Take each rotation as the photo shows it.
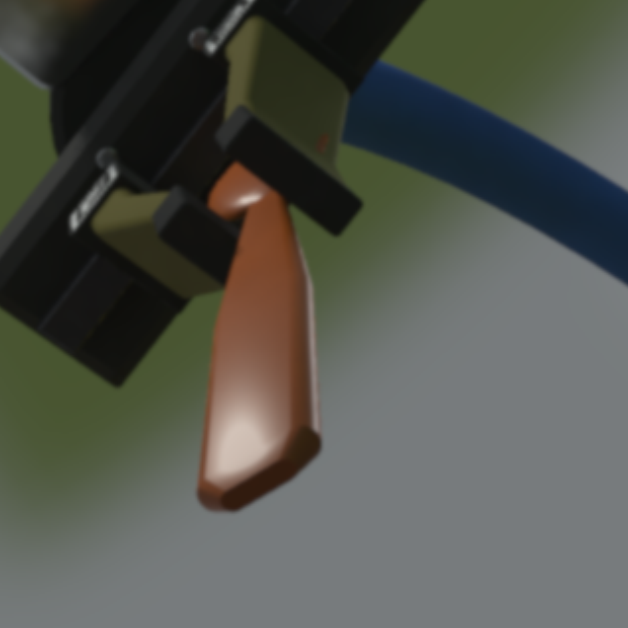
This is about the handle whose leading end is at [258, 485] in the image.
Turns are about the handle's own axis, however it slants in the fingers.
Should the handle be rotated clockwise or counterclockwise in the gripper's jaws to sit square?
counterclockwise

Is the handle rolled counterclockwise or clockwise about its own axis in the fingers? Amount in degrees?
clockwise, 18.3 degrees
